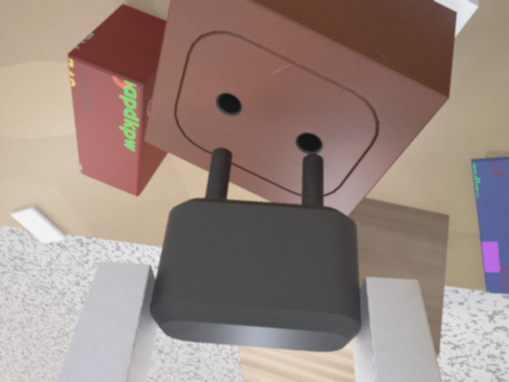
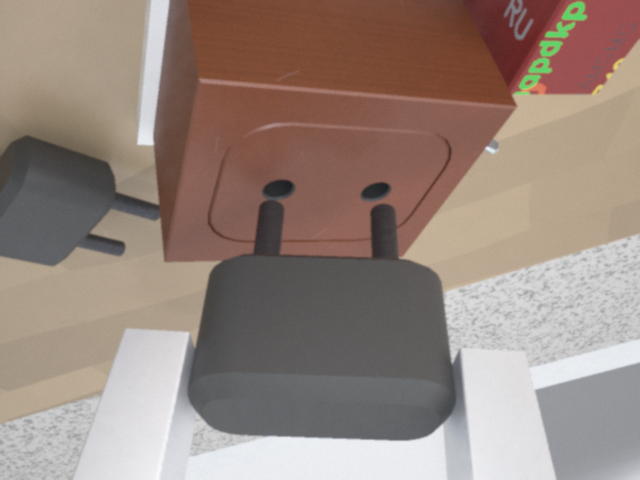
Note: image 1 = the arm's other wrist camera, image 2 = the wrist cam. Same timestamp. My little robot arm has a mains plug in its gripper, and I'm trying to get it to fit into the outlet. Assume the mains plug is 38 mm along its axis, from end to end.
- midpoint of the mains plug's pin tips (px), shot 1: (267, 155)
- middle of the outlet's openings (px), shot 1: (269, 124)
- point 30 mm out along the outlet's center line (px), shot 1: (218, 230)
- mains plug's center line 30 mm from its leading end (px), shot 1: (257, 291)
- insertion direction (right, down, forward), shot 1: [0.31, -0.70, 0.64]
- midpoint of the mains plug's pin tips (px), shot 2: (327, 208)
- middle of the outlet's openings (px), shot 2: (328, 191)
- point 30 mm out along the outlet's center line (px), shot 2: (370, 343)
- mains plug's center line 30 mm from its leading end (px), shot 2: (322, 365)
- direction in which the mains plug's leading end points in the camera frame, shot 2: [0.03, -0.76, 0.65]
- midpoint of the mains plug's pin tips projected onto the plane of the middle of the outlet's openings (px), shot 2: (320, 181)
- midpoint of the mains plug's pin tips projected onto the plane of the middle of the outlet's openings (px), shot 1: (275, 137)
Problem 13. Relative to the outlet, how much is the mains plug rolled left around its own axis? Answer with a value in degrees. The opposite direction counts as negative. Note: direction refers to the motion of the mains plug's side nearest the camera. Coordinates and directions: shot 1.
+16
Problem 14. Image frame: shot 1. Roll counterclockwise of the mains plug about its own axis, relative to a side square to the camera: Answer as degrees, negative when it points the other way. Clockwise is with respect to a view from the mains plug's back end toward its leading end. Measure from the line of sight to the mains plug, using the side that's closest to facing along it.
+1
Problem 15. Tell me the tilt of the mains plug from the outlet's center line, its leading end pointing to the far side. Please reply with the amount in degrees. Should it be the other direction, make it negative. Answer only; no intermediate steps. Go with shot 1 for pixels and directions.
-5
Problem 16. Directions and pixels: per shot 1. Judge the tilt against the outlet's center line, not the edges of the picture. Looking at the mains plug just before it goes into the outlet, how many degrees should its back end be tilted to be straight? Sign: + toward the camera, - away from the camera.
+5°
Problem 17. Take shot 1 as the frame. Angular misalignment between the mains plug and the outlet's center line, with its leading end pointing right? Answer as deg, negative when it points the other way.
-16
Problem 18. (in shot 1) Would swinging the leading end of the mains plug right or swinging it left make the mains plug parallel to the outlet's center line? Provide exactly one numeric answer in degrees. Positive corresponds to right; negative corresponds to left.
+16
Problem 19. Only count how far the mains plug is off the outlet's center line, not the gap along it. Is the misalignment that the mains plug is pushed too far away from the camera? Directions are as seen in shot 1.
Yes
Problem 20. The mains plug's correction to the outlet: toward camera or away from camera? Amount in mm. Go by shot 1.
Toward camera, 2.7 mm.
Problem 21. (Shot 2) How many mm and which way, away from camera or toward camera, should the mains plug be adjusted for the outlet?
3.5 mm away from the camera.
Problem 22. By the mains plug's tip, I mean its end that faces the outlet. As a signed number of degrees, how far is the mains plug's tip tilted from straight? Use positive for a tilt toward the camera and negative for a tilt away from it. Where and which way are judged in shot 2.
-11°
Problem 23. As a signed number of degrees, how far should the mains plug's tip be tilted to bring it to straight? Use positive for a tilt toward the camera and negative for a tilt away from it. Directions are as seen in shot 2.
+11°
